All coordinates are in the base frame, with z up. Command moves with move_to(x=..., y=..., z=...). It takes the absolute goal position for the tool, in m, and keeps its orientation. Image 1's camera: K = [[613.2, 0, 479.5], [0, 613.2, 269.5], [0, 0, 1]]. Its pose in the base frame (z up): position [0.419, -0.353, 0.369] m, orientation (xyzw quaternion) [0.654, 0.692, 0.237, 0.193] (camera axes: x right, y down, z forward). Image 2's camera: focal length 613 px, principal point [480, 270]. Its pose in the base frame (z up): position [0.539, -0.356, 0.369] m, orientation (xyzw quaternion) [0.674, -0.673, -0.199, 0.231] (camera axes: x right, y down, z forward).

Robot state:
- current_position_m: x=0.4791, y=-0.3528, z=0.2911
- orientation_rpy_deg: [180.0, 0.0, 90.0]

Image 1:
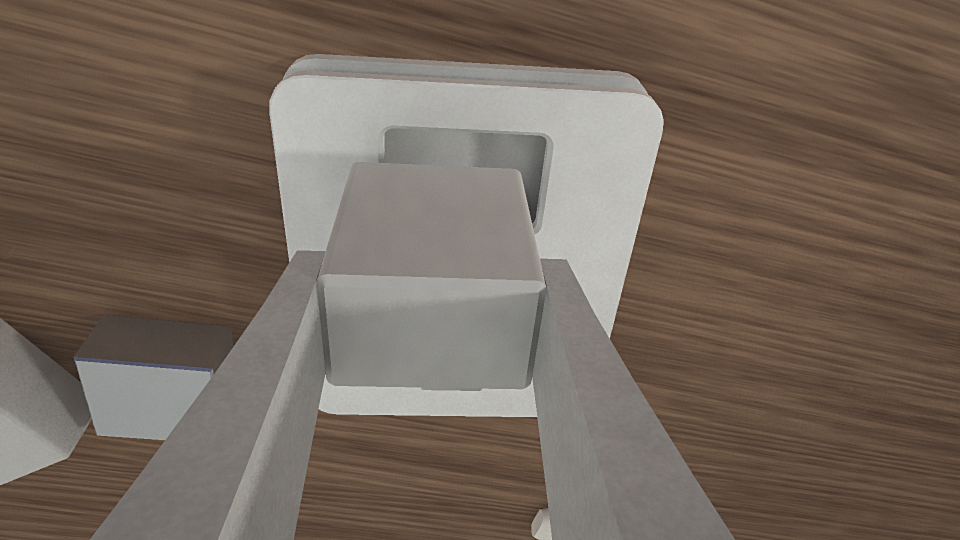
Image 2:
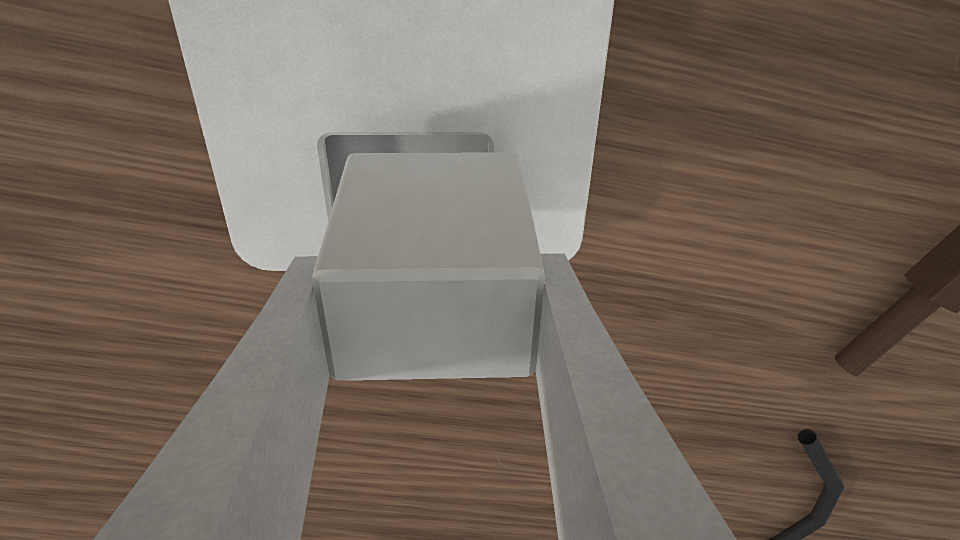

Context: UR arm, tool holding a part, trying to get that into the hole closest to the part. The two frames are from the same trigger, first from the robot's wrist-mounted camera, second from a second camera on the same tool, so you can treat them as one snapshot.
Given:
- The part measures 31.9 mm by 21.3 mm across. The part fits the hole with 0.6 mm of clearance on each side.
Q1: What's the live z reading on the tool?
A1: 0.2911 m
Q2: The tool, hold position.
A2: move_to(x=0.4791, y=-0.3528, z=0.2911)
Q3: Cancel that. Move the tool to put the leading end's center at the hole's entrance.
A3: move_to(x=0.4773, y=-0.3470, z=0.2824)
